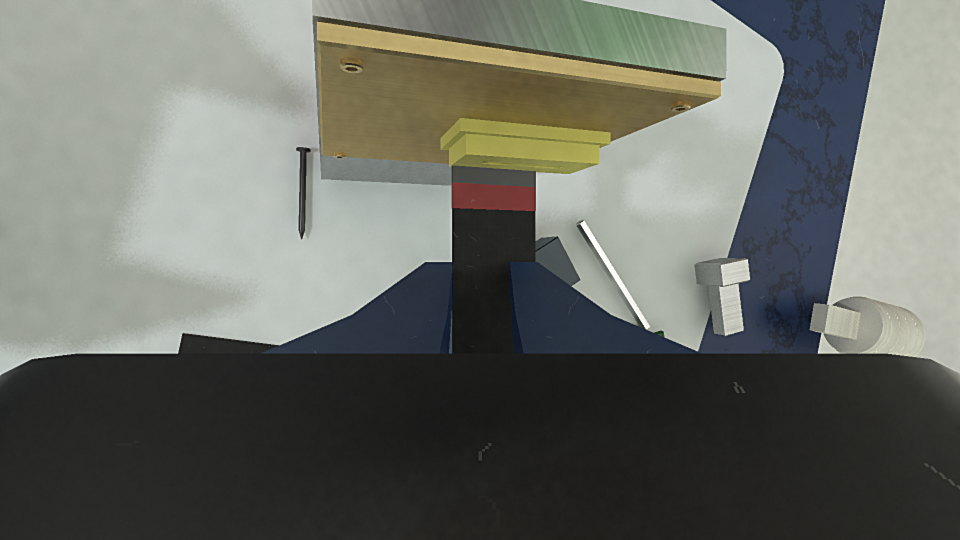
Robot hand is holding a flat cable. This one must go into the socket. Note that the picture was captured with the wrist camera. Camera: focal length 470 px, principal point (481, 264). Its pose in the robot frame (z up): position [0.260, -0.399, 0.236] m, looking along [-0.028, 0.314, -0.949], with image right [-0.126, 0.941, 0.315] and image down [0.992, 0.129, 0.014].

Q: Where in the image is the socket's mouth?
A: (523, 165)
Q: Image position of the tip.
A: (495, 168)
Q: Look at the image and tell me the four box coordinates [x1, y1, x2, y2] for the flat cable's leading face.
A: [451, 165, 536, 171]
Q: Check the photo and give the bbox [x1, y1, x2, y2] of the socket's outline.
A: [481, 161, 563, 168]
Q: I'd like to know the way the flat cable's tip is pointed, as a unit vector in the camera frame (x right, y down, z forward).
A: [0.00, -1.00, -0.01]
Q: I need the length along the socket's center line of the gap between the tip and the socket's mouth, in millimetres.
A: 3 mm
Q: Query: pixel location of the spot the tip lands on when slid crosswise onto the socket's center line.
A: (523, 178)
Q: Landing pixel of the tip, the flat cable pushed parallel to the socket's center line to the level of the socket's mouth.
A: (495, 154)
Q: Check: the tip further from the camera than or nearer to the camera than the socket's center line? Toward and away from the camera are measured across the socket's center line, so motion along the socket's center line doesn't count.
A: Nearer
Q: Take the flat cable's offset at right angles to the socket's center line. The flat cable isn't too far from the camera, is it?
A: No, it isn't.
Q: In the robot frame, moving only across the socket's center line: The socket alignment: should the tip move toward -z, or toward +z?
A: -z
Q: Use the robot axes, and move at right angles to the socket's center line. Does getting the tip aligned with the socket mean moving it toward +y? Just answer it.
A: Yes
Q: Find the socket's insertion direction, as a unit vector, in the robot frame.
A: [-0.99, -0.13, 0.00]
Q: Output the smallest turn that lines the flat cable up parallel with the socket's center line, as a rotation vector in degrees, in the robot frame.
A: [0, 0, 0]
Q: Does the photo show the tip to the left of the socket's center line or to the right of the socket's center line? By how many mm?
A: Left, 7 mm
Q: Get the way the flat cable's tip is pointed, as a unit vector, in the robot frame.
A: [-0.99, -0.13, 0.00]
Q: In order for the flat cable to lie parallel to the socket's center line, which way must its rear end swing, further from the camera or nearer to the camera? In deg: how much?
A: 0 degrees
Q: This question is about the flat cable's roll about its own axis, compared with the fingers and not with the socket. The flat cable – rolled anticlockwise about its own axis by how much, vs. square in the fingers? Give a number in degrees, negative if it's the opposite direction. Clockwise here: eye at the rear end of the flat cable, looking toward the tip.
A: -20
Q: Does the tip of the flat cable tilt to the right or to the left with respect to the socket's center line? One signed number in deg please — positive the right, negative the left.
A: 0
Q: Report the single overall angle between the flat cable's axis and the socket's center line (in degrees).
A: 0 degrees
